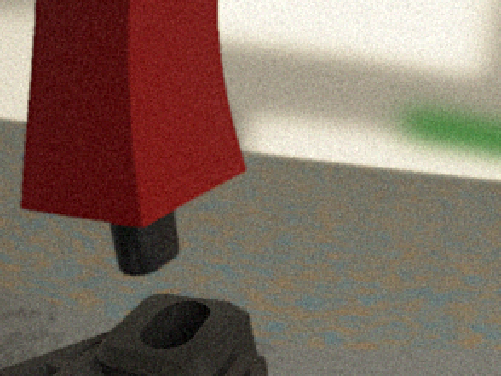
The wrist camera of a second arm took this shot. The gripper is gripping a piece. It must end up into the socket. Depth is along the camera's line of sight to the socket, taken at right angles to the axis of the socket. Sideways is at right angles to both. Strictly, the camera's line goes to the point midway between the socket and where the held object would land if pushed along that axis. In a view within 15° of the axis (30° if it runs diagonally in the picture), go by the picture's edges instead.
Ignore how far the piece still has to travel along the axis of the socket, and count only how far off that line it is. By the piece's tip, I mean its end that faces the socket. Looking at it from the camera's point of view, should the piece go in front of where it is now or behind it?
front
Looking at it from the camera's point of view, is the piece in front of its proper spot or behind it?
behind
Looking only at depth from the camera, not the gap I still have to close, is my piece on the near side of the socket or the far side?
It's on the far side.
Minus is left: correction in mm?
1.8 mm
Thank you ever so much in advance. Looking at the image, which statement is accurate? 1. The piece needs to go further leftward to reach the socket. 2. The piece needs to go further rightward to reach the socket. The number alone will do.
2
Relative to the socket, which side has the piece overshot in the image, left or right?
Left
